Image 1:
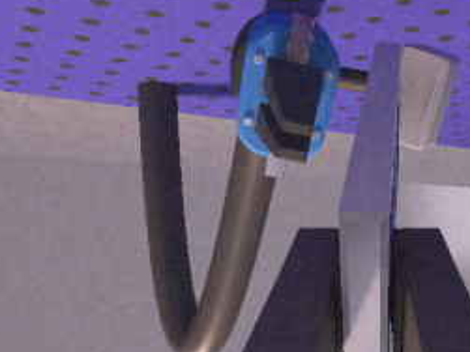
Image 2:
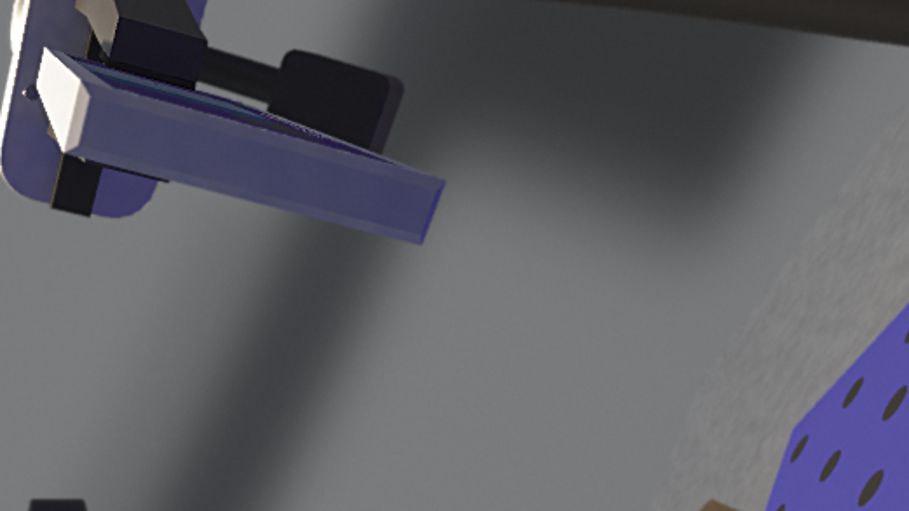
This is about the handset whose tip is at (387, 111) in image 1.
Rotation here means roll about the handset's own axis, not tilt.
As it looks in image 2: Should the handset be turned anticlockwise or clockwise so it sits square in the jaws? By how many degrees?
Anticlockwise, 1°
